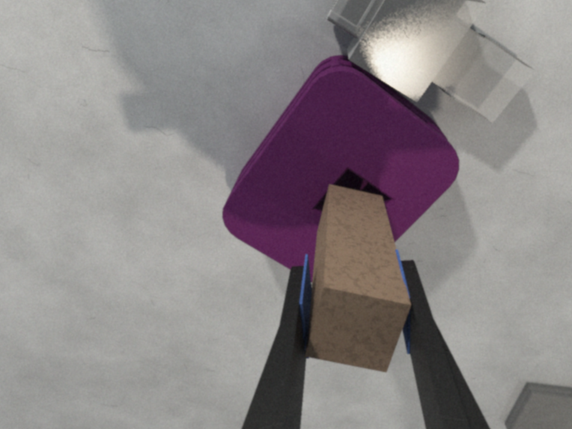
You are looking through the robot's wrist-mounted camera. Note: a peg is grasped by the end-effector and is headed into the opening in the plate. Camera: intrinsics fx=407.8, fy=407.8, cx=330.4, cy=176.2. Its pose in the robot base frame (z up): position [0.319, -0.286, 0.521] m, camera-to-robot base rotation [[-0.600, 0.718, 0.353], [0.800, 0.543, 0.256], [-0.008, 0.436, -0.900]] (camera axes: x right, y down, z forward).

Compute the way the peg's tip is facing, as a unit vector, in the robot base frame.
[0.08, 0.07, -0.99]

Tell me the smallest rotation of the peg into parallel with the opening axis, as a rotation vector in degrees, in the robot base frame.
[-4, 4, 0]

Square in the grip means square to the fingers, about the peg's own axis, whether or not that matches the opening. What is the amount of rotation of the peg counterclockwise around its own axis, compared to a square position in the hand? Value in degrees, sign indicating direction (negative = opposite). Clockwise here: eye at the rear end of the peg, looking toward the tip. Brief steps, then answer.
Across its tip, its midline runs from (323,208) to (375,219)
Square in the fingers, that would run from (322,215) to (375,212)
So it's rolled about 17° clockwise
=> -17

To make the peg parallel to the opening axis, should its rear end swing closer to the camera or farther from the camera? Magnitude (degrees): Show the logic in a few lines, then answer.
If it were straight, the peg would be seen about 31° from end-on
It's seen about 25° from end-on
Its rear end leans 31 - 25 = 6° closer to the camera, so its tip points farther from the camera
=> Farther, 6°

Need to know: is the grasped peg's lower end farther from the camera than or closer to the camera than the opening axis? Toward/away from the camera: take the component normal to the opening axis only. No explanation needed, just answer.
Farther

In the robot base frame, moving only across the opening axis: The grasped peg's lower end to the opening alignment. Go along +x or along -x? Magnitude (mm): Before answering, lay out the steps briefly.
Move right ≈ 1.9 mm, along [-0.66, 0.75, 0.00]
Move farther from the camera ≈ -2.5 mm, along [0.75, 0.66, 0.00]
x: 1.9 × -0.66 + -2.5 × 0.75 = -3.1 mm
=> -x, 3.1 mm

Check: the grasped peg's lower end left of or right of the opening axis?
Left

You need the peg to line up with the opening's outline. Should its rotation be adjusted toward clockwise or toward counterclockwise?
It should be adjusted toward clockwise.

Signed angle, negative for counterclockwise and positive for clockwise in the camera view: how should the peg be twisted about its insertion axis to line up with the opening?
24°
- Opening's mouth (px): (352,204)
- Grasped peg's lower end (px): (349,214)
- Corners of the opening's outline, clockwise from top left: (348,169), (391,200), (357,237), (314,209)
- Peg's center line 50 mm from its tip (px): (353,282)
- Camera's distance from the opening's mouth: 17.7 cm
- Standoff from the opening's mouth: 3.5 mm
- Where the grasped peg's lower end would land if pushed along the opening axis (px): (348,210)
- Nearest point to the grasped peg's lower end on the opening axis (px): (353,208)
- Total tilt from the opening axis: 6°
